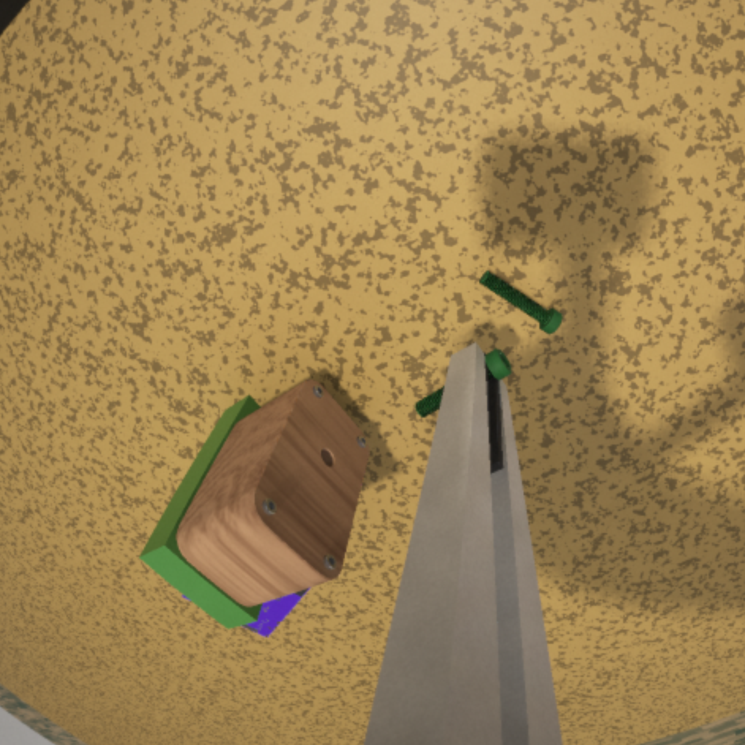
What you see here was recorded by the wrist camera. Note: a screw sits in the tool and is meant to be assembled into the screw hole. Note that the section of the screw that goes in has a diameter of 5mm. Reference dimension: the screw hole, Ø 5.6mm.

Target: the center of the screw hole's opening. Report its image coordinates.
(328, 457)
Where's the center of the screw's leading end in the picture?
(419, 410)
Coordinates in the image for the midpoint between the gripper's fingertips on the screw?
(479, 367)
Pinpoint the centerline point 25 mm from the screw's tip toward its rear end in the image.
(495, 365)
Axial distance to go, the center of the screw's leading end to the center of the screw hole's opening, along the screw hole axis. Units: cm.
3.4 cm
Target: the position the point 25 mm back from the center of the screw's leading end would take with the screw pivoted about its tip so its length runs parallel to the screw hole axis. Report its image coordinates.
(498, 369)
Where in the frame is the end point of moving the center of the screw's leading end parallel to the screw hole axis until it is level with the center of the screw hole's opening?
(327, 457)
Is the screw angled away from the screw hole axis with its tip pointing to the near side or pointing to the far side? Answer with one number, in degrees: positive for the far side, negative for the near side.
2
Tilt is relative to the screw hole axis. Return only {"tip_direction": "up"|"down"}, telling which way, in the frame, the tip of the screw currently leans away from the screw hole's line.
{"tip_direction": "down"}
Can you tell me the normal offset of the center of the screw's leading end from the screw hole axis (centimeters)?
0.0 cm
